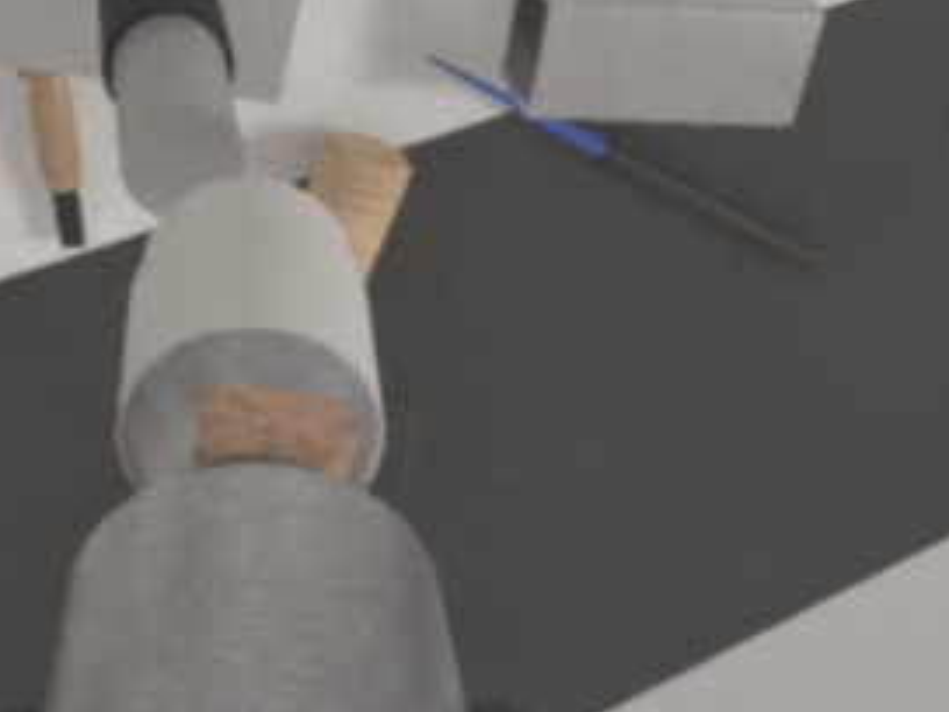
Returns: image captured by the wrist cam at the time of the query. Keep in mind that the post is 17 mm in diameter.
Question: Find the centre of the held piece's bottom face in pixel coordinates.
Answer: [247, 271]

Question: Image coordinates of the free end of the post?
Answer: [182, 163]

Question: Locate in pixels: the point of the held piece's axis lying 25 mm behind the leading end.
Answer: [249, 384]

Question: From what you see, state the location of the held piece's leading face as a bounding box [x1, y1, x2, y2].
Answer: [143, 175, 350, 358]

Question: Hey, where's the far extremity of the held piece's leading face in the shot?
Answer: [261, 357]

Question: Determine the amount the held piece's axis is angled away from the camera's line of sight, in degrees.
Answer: 29

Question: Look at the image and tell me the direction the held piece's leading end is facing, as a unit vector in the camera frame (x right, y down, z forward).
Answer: [0.01, -0.59, 0.80]

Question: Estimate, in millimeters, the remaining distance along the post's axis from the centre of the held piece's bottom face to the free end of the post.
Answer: 25.9 mm

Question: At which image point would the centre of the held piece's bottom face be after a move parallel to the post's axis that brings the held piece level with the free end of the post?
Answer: [228, 178]

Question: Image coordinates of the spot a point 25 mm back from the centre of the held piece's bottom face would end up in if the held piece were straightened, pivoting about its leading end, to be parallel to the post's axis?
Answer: [269, 381]

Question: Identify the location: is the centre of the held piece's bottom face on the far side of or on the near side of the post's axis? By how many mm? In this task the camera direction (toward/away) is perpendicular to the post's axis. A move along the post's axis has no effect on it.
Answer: 3.4 mm to the far side

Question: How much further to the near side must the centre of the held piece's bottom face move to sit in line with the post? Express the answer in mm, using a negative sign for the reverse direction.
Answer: +3.4

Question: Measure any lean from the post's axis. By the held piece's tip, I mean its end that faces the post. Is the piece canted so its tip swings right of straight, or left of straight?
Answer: Right
